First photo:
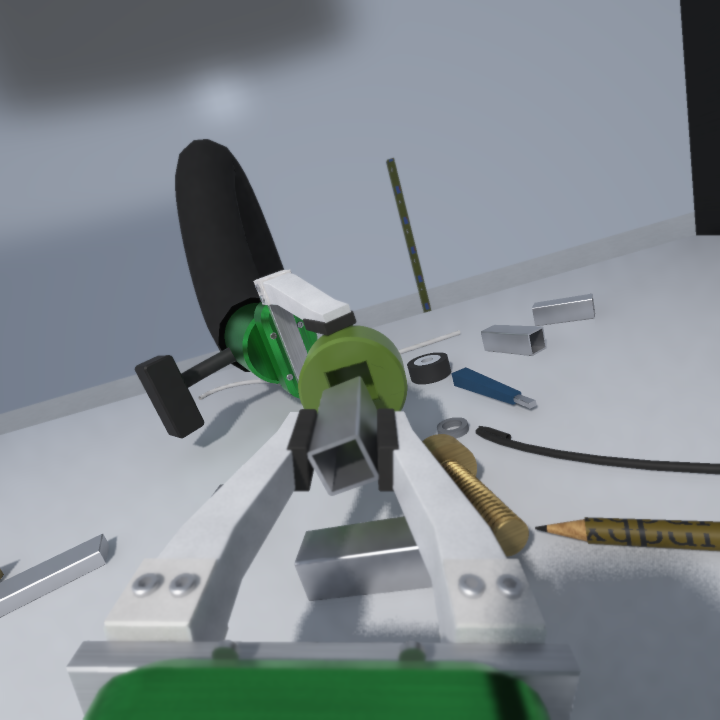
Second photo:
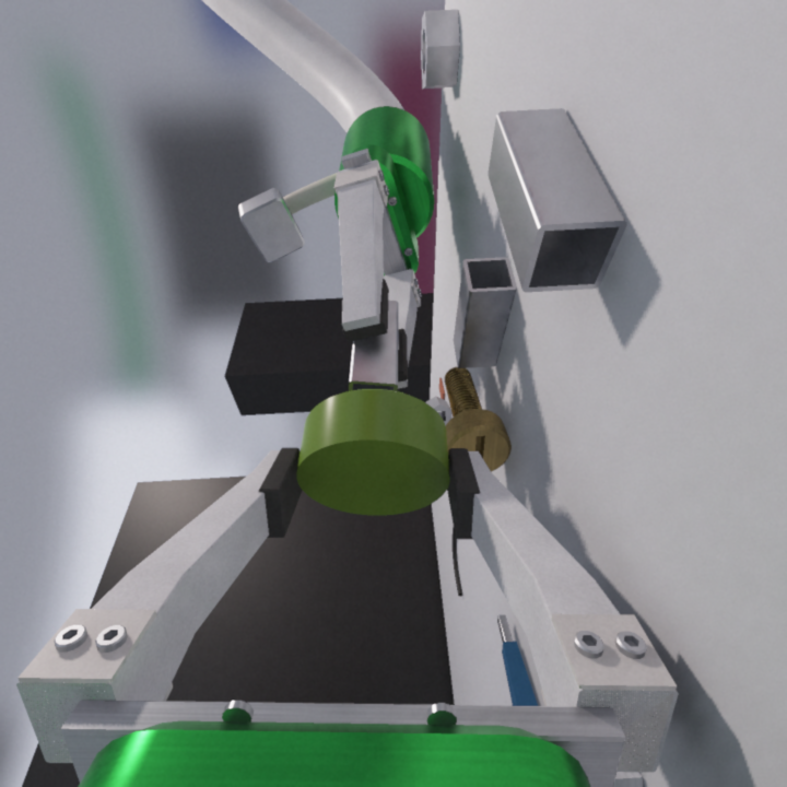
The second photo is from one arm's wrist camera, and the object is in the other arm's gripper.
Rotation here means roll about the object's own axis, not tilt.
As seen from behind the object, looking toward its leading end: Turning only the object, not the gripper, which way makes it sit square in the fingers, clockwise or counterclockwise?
Clockwise
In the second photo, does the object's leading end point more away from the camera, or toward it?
Toward
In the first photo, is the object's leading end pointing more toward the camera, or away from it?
Away
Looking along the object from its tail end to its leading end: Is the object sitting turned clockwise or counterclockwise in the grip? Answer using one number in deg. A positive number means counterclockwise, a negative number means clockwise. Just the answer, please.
23
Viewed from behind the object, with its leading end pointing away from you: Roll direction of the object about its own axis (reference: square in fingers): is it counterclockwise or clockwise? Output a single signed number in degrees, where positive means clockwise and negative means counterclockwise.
-23
